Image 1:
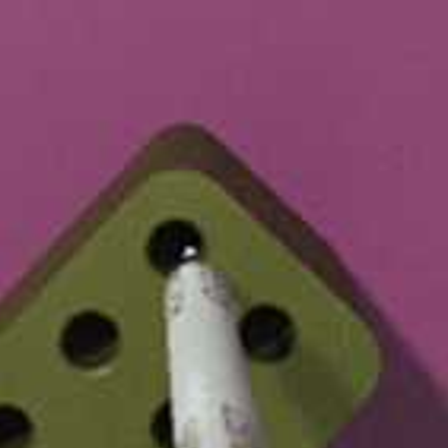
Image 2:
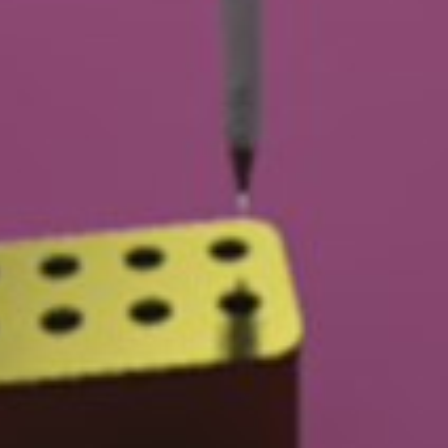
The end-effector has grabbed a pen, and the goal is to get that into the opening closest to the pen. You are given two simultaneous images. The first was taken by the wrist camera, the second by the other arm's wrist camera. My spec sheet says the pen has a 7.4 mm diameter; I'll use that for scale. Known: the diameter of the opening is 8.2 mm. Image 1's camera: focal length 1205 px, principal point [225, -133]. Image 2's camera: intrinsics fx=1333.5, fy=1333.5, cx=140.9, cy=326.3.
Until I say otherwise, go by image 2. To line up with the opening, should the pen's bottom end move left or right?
left
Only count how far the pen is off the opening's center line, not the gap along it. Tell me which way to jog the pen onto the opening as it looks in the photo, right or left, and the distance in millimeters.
Left, 3.1 millimeters
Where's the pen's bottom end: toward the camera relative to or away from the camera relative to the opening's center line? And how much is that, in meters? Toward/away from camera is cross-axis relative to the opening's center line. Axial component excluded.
0.0005 m away
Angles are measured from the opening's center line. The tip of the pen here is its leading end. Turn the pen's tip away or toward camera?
toward
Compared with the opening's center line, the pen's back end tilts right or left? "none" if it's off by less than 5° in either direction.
none
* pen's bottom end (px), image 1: [190, 251]
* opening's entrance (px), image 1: [176, 250]
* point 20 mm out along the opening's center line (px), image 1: [173, 291]
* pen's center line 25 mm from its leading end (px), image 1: [199, 316]
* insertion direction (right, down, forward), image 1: [-0.02, 0.06, 1.00]
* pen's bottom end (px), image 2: [242, 207]
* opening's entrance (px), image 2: [228, 249]
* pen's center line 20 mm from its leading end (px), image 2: [241, 126]
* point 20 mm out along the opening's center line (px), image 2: [225, 168]
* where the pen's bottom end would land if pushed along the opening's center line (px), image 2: [243, 247]
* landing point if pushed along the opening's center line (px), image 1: [190, 233]
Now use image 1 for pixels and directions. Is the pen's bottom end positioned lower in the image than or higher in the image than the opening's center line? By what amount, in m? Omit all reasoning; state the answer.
0.0025 m higher
